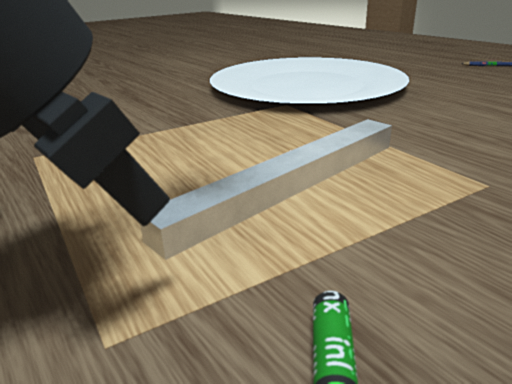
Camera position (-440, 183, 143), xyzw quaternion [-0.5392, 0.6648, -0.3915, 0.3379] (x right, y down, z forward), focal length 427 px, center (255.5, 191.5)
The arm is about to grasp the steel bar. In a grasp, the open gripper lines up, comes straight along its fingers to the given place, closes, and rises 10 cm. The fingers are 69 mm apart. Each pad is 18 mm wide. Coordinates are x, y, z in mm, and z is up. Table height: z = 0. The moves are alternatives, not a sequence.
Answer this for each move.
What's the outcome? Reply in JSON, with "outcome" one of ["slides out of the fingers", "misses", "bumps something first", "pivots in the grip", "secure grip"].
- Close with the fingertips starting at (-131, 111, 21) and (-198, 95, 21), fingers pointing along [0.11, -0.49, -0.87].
{"outcome": "slides out of the fingers"}
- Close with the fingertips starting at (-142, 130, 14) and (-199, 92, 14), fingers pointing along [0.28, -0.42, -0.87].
{"outcome": "secure grip"}
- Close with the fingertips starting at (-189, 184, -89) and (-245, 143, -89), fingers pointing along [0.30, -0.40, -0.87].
{"outcome": "bumps something first"}
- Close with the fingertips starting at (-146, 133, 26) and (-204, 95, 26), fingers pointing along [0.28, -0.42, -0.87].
{"outcome": "misses"}
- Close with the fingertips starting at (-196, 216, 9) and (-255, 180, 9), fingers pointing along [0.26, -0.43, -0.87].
{"outcome": "pivots in the grip"}
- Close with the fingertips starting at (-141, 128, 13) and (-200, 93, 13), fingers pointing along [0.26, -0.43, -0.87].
{"outcome": "secure grip"}
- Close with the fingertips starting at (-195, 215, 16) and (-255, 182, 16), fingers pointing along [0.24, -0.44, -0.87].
{"outcome": "pivots in the grip"}
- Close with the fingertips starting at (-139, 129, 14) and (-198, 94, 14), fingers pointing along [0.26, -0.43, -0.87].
{"outcome": "secure grip"}
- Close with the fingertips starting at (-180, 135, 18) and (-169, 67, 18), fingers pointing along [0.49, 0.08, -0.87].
{"outcome": "bumps something first"}
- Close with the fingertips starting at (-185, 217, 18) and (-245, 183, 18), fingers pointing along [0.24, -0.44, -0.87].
{"outcome": "pivots in the grip"}
